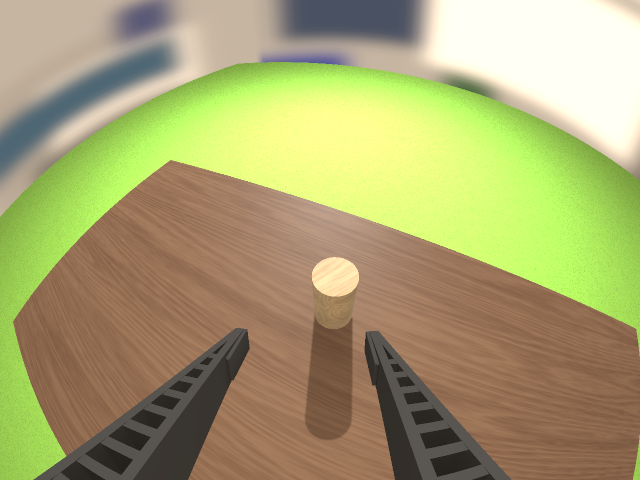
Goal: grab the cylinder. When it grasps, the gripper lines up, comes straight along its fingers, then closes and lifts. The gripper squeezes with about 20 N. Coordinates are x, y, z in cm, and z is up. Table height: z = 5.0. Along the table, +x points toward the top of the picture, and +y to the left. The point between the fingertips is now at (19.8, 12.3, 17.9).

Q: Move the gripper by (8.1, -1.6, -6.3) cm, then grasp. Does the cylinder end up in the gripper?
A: Yes.

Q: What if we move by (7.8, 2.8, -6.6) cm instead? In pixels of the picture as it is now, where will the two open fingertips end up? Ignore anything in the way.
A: (249, 280) and (314, 281)

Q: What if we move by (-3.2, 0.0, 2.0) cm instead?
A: (227, 394) and (377, 400)

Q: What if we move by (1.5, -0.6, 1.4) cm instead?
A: (257, 300) and (378, 301)

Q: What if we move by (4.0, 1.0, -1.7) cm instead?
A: (249, 288) and (340, 290)

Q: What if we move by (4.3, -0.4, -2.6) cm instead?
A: (272, 292) and (360, 292)

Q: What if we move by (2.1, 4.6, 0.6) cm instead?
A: (176, 293) and (273, 299)

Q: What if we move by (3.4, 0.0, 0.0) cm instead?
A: (257, 282) and (359, 283)

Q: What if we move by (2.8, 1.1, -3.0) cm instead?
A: (250, 313) and (338, 315)
